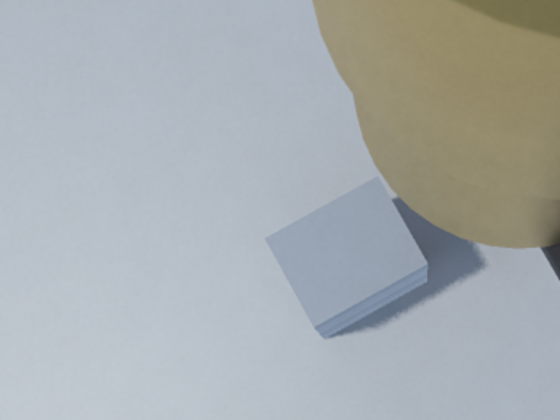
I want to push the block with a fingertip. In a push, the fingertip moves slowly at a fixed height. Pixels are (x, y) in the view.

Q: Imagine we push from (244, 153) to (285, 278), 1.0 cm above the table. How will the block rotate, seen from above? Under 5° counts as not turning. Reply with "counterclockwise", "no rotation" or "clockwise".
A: counterclockwise
